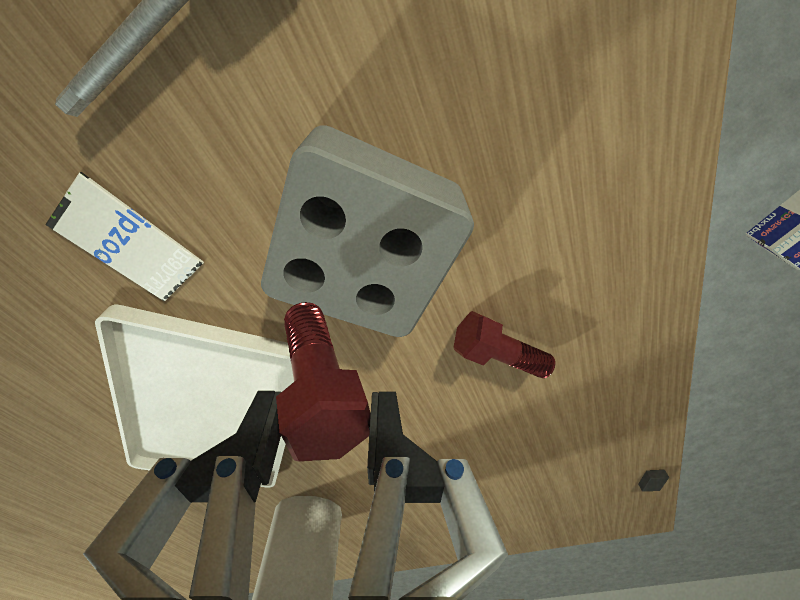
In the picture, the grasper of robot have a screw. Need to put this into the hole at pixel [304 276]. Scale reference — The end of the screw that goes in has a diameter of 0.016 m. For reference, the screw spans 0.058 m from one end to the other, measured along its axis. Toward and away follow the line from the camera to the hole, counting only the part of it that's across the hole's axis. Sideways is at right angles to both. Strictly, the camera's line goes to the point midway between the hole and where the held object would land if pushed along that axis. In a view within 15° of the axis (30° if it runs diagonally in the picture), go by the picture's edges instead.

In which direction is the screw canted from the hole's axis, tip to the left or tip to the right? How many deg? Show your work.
Tip at (303, 317)
50 mm back along its center line: (326, 413)
If it were straight, that would be at (269, 424)
The difference has a component of 49.6 px to the right
At about 3.36 px/mm, that's 49.6 / 3.36 = 14.8 mm
Its rear end leans asin(14.8 / 50) = 17° that way, so its tip points to the left
So: Left, 17°

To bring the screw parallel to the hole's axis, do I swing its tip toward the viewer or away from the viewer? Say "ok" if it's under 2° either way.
Toward

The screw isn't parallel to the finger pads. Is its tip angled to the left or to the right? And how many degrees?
Left, 19°

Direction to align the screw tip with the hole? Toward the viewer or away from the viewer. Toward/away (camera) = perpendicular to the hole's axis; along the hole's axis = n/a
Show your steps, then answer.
Tip at (303, 317), hole at (304, 276)
Gap along the axis ≈ 14.2 mm
Pushed straight in, it lands at (310, 296)
Its miss has a component of 17.4 px away from the viewer
Scale that way ≈ 1.84 px/mm
Offset = 17.4 / 1.84 = 9.5 mm
So: Toward
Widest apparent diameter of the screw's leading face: 37 px
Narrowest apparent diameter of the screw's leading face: 28 px
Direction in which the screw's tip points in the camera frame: [-0.34, -0.55, 0.76]
